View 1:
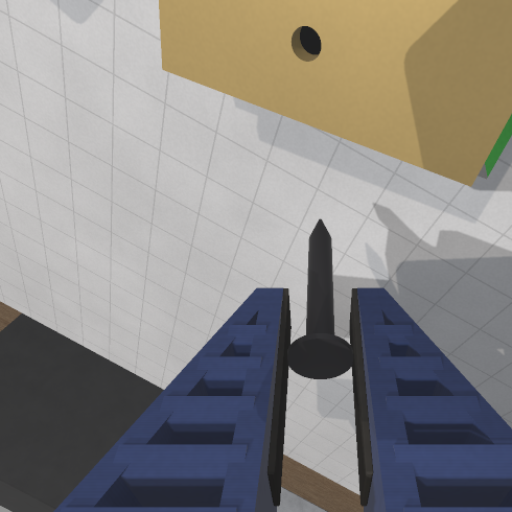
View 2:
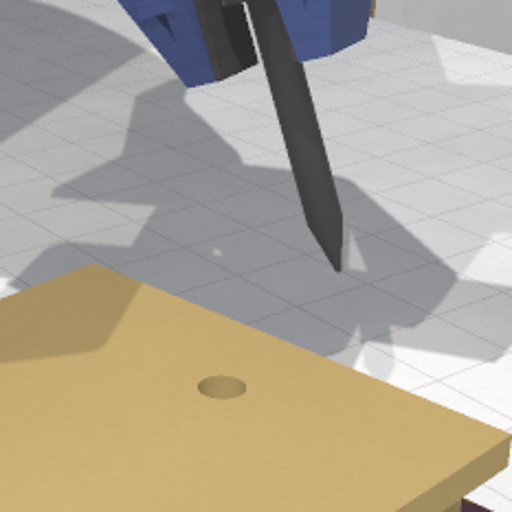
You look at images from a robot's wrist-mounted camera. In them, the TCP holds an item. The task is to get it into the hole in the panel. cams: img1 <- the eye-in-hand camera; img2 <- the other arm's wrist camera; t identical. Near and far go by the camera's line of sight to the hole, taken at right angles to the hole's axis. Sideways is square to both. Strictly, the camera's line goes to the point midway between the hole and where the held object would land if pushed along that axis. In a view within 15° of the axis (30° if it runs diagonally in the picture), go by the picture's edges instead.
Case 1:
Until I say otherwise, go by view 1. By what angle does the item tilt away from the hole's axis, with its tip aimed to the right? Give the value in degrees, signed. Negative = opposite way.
-16
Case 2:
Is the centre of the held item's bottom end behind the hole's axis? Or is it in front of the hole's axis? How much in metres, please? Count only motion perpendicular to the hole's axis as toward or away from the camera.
Behind, 0.0251 m
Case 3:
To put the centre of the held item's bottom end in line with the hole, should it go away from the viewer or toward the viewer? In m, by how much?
Toward, 0.0251 m
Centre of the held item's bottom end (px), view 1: [320, 220]
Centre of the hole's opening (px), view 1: [306, 44]
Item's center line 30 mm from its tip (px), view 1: [320, 330]
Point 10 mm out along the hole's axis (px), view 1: [281, 62]
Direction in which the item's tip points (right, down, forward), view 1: [0.00, -0.68, 0.73]
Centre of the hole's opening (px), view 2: [222, 387]
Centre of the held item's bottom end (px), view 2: [338, 271]
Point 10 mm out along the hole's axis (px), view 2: [223, 300]
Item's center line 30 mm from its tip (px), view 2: [274, 33]
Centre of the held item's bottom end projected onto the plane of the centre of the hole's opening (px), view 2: [338, 273]
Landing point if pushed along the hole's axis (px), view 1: [320, 219]
